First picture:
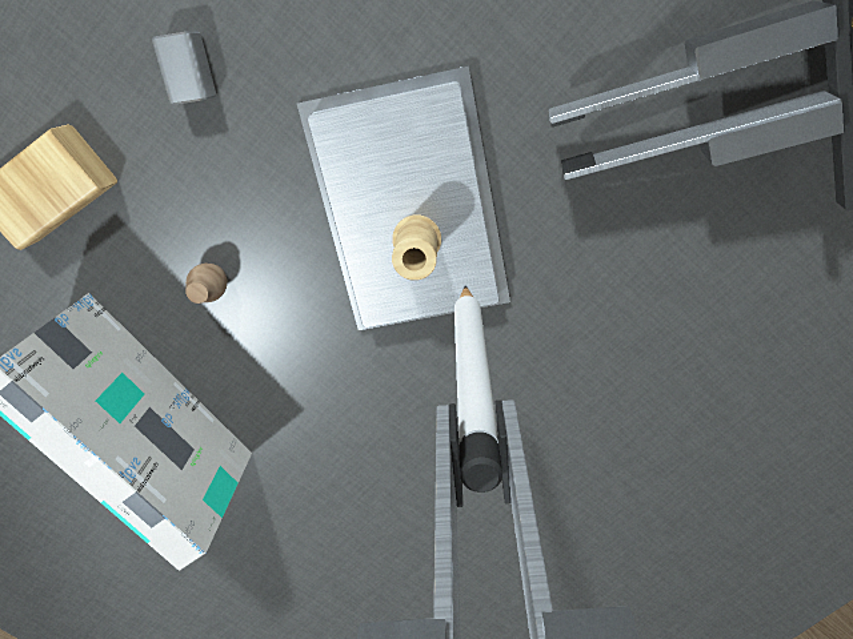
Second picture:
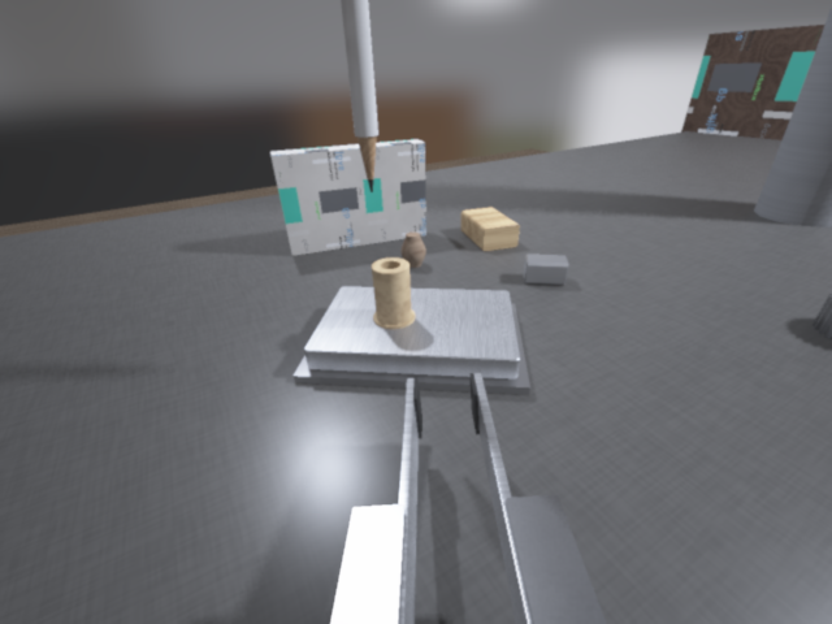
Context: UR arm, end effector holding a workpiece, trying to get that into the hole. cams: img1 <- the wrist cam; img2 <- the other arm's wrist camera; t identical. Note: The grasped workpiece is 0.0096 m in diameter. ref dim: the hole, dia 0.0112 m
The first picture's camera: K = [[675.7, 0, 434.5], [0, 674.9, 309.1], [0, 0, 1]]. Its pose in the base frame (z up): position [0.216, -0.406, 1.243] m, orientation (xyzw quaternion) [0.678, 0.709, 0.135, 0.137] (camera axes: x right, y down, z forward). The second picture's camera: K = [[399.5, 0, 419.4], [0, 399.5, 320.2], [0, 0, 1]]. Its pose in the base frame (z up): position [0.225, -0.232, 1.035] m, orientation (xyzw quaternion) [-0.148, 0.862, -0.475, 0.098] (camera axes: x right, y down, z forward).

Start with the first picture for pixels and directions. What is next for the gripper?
Move the workpiece 22.2 mm left and 3.8 mm farther from the camera. Then guide it straight in.
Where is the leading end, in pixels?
(465, 286)
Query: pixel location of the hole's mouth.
(414, 259)
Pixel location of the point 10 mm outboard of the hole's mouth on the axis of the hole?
(413, 266)
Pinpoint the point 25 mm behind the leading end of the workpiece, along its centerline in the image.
(467, 310)
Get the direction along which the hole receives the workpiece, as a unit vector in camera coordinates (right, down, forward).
[0.01, -0.38, 0.93]
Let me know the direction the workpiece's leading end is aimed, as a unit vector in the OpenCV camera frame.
[0.01, -0.38, 0.93]
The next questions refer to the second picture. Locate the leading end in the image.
(371, 192)
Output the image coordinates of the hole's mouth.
(390, 264)
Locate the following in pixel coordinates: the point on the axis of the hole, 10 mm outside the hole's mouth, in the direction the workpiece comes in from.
(389, 247)
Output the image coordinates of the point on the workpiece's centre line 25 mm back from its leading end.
(366, 130)
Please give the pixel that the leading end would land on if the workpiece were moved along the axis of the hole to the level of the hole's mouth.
(380, 283)
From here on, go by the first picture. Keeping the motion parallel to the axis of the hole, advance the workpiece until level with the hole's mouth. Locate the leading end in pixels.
(462, 252)
